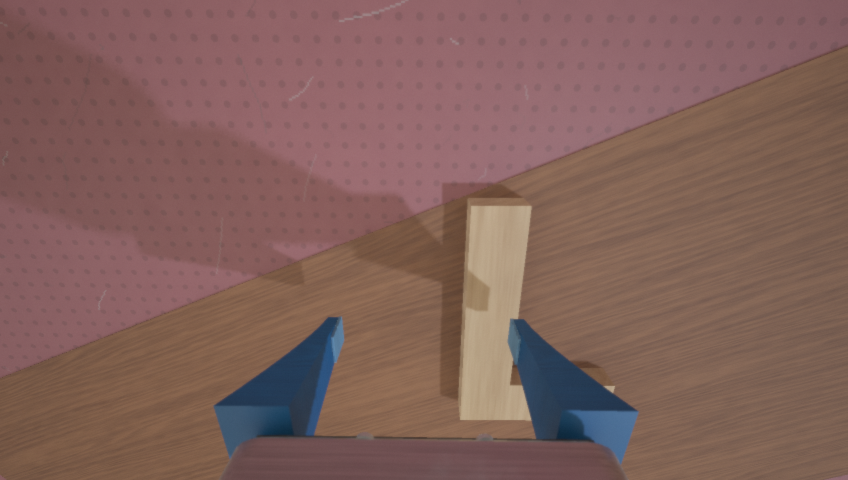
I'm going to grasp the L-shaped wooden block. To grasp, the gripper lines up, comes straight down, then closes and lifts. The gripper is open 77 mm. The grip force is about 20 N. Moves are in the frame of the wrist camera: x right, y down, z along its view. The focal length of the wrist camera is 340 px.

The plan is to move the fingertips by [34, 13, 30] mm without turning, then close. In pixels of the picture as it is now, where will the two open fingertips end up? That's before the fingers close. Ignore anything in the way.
[417, 337] and [556, 339]

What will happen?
It's held firmly, and lifts cleanly.
